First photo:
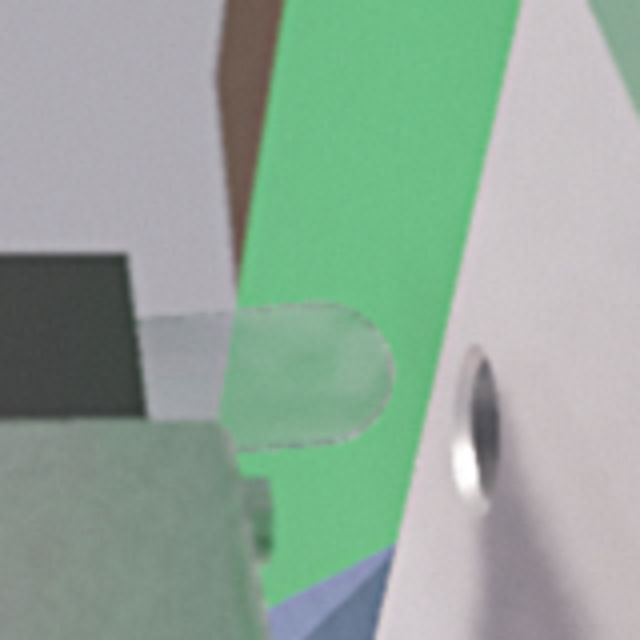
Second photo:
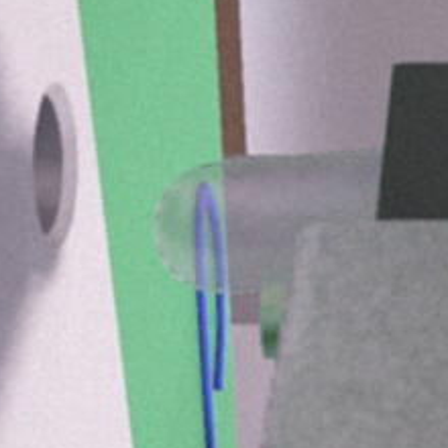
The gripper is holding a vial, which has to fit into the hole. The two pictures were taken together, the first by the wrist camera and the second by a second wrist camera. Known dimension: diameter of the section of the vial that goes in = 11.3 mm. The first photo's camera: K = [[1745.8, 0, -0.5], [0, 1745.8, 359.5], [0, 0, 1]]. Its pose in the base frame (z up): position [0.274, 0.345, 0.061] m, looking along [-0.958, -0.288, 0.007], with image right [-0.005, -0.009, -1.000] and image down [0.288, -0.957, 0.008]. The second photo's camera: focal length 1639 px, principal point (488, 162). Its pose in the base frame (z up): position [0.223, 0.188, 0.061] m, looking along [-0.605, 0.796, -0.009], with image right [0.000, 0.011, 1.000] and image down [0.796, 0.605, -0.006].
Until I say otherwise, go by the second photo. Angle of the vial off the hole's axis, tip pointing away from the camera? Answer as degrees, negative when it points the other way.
3.5

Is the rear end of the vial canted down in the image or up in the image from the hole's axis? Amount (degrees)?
up, 4.9 degrees

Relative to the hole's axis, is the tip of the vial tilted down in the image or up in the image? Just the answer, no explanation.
down

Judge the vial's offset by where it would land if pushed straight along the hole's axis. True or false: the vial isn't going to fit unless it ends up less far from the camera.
True

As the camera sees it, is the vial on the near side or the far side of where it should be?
the far side
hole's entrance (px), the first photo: (475, 430)
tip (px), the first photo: (391, 366)
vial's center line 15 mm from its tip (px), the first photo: (200, 384)
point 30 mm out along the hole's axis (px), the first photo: (106, 433)
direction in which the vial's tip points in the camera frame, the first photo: [0.99, -0.09, -0.07]
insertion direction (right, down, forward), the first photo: [1.00, -0.01, -0.01]
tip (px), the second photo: (157, 233)
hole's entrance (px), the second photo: (56, 164)
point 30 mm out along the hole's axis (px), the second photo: (412, 162)
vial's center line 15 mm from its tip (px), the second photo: (329, 217)
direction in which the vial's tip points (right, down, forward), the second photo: [-0.99, 0.09, 0.07]
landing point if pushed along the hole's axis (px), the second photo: (67, 233)
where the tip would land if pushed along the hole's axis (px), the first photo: (490, 366)
